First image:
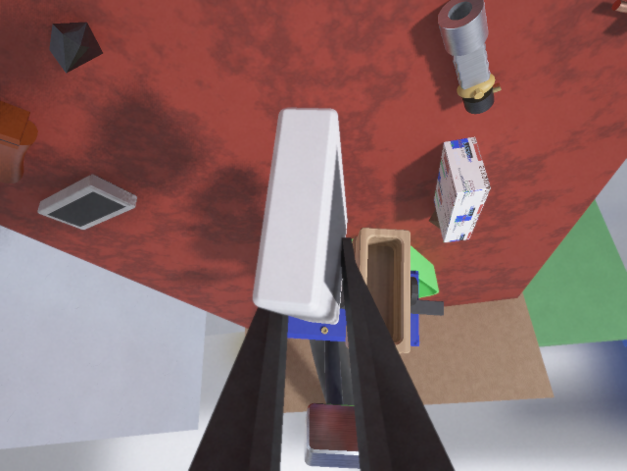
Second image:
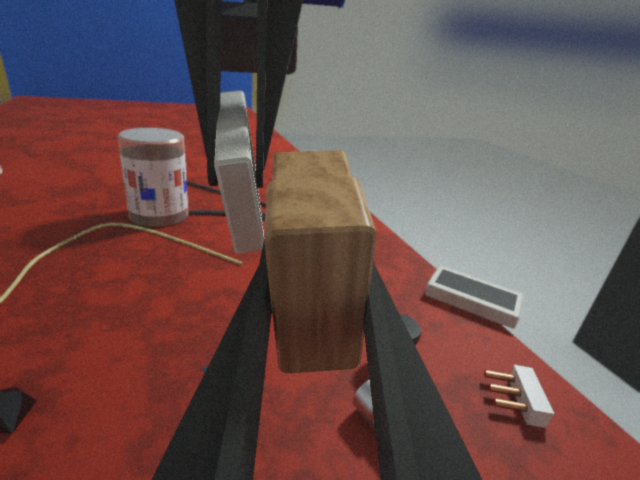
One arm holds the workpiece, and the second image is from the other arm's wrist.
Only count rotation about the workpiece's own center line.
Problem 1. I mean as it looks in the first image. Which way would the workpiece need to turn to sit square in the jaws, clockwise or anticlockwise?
Anticlockwise

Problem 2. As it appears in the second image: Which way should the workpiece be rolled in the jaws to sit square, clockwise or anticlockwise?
Clockwise

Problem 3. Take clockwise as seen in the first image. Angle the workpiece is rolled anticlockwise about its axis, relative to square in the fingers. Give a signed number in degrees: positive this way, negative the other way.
-7

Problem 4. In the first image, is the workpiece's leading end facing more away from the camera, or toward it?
Away

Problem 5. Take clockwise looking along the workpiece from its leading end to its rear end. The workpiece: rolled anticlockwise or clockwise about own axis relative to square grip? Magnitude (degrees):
Anticlockwise, 7°
